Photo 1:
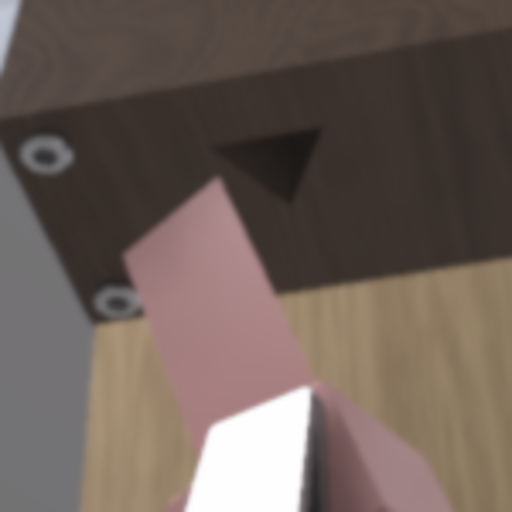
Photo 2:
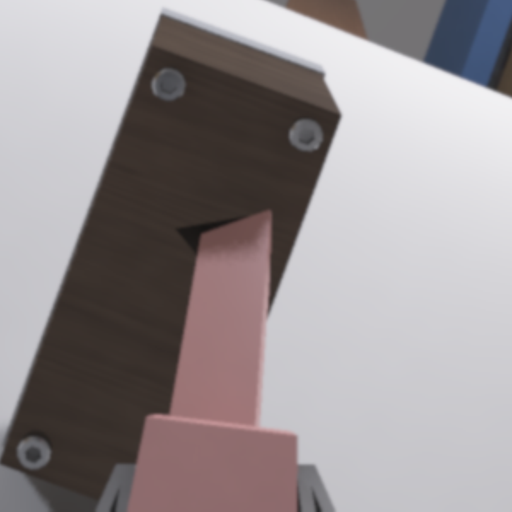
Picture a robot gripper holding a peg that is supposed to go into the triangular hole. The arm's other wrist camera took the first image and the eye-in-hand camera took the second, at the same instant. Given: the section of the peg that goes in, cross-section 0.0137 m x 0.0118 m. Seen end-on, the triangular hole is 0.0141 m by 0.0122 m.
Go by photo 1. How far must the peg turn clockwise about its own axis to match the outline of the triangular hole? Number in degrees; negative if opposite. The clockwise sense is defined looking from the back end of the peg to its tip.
+20
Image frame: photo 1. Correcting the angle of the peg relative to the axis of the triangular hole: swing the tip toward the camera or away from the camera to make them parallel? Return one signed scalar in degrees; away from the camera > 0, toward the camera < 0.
-7
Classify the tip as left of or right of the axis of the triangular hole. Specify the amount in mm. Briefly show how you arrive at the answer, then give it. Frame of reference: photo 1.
Tip at [190, 231], triangular hole at [274, 160]
Gap along the axis ≈ 11.6 mm
Pushed straight in, it lands at [197, 157]
Its miss has a component of 76.2 px left
Scale that way ≈ 8.4 px/mm
Offset = 76.2 / 8.4 = 9.1 mm
So: left, 9.1 mm
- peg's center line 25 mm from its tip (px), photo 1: [262, 396]
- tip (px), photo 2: [247, 237]
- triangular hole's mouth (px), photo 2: [215, 243]
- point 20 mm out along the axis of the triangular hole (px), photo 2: [215, 310]
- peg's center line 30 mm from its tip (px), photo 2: [227, 425]
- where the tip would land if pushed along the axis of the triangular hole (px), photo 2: [244, 204]
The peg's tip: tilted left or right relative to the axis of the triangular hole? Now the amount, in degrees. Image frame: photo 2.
right, 8°
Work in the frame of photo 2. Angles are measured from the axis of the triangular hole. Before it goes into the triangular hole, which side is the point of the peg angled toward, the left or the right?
It's angled toward the right.
